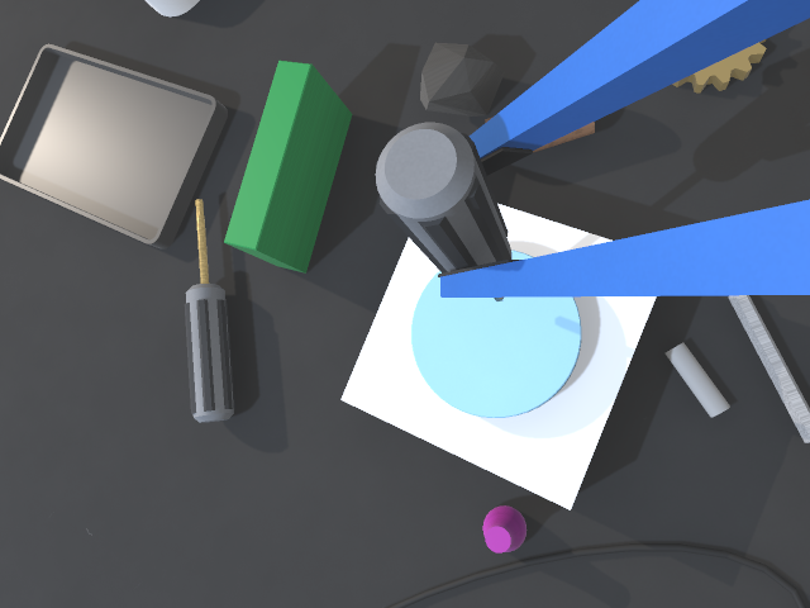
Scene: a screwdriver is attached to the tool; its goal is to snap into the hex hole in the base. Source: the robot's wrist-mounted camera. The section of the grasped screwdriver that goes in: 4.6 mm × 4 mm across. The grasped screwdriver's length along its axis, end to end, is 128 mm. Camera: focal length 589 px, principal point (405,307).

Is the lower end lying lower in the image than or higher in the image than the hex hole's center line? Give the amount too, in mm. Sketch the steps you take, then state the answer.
Lower end at (500,293), hex hole at (499,296)
Gap along the axis ≈ 12.0 mm
Pushed straight in, it lands at (504,298)
Its miss has a component of 2.4 px toward the bottom of the picture
Scale that way ≈ 2.3 px/mm
Offset = 2.4 / 2.3 = 1.0 mm
Final answer: 1.0 mm lower
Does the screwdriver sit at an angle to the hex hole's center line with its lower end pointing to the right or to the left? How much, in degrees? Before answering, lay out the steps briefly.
Lower end at (500,293)
50 mm back along its center line: (481,262)
If it were straight, that would be at (480,267)
The difference has a component of 0.7 px to the right
At about 3.04 px/mm, that's 0.7 / 3.04 = 0.2 mm
Its top leans asin(0.2 / 50) = 0° that way
Final answer: 0°
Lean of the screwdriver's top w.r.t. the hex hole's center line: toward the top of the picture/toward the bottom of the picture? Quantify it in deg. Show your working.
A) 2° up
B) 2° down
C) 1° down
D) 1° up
Lower end at (500,293)
50 mm back along its center line: (481,262)
If it were straight, that would be at (480,267)
The difference has a component of 5.1 px toward the top of the picture
At about 2.98 px/mm, that's 5.1 / 2.98 = 1.7 mm
Its top leans asin(1.7 / 50) = 2° that way, so its lower end points toward the bottom of the picture
Final answer: A
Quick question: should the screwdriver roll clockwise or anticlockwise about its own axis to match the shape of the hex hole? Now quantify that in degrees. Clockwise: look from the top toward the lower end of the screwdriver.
Unclear from this view: probably between 36° clockwise and 8° clockwise. I'd look again from closer, or from another side.
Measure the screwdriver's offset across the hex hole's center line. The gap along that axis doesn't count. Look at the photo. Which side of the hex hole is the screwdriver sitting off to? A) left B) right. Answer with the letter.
B
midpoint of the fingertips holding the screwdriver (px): (448,231)
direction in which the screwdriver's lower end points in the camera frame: [0.28, 0.18, 0.94]
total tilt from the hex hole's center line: 2°
